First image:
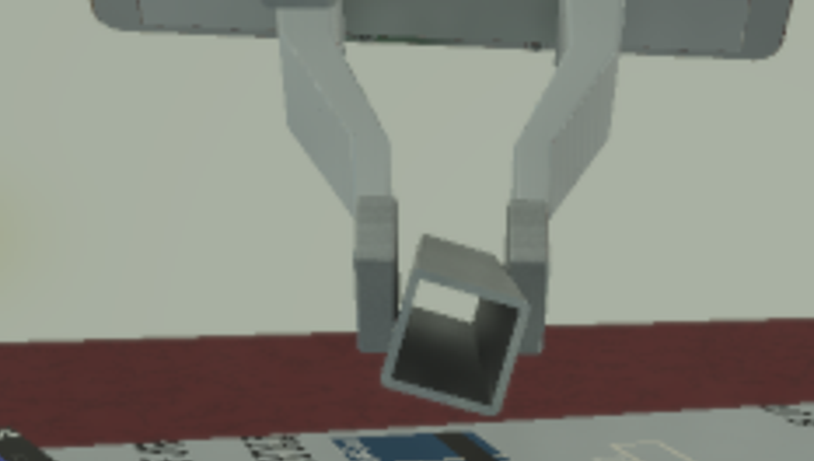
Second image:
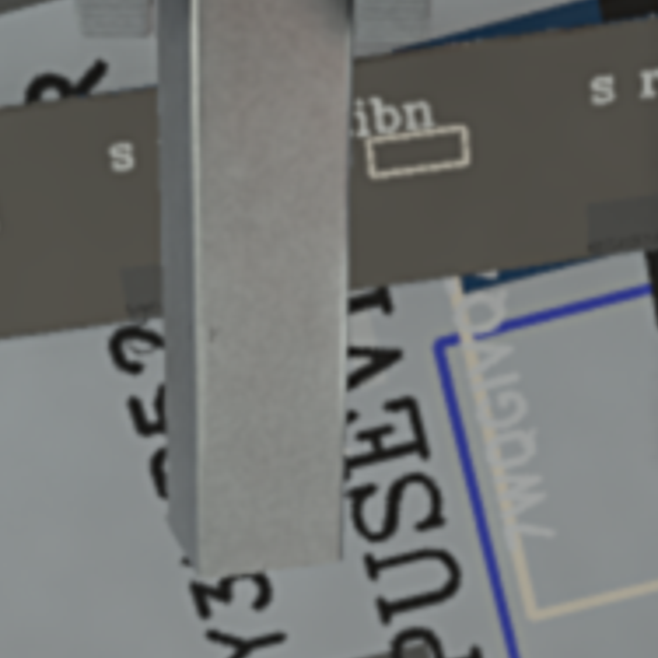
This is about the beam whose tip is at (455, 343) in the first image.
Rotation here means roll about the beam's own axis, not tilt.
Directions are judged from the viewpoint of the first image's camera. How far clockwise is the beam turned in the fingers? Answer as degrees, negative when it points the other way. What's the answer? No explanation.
+16
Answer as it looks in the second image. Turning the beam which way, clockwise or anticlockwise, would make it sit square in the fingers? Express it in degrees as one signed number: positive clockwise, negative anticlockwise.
+16
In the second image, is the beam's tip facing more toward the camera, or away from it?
Away
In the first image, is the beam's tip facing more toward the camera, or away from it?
Toward
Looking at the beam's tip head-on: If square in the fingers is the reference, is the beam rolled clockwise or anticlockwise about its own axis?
Clockwise
